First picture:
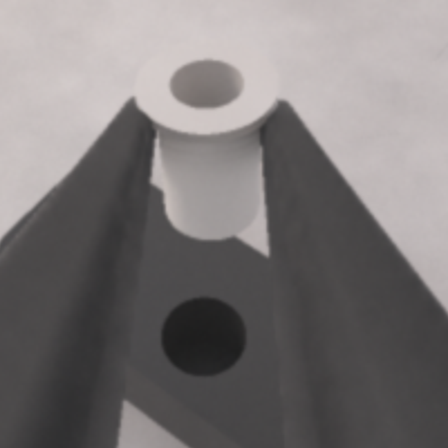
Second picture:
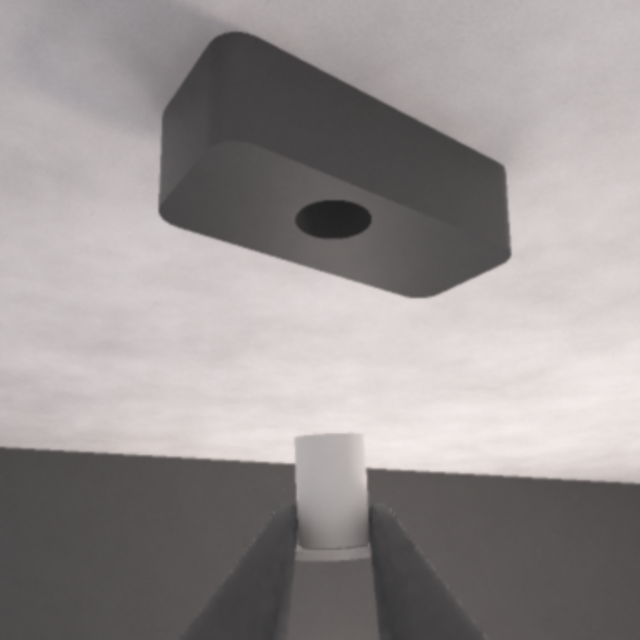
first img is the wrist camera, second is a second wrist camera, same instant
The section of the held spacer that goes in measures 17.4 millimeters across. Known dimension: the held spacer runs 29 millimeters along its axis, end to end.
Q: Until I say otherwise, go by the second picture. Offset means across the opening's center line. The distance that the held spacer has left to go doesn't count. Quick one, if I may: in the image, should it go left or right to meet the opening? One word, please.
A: right

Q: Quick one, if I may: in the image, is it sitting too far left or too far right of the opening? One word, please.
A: left

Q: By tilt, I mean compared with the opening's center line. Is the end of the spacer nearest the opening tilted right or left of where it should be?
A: left

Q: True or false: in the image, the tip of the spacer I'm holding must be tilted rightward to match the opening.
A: True

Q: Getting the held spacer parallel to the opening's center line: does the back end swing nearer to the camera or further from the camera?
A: nearer

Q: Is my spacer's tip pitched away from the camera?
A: No.
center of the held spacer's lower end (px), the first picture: [212, 203]
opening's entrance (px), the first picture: [203, 335]
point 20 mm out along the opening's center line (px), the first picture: [203, 296]
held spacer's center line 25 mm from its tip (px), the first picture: [207, 103]
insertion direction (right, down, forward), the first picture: [-0.02, 0.62, 0.79]
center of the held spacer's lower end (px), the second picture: [329, 435]
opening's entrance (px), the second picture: [333, 220]
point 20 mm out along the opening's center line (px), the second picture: [334, 291]
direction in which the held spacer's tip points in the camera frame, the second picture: [-0.05, -1.00, 0.05]
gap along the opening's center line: 58.8 mm
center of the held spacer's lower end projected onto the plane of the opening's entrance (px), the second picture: [327, 218]
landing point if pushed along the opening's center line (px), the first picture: [210, 340]

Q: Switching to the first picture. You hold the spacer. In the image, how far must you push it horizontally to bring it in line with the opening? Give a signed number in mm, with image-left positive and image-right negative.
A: +1.7 mm

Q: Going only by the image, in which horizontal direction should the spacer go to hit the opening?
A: Leftward
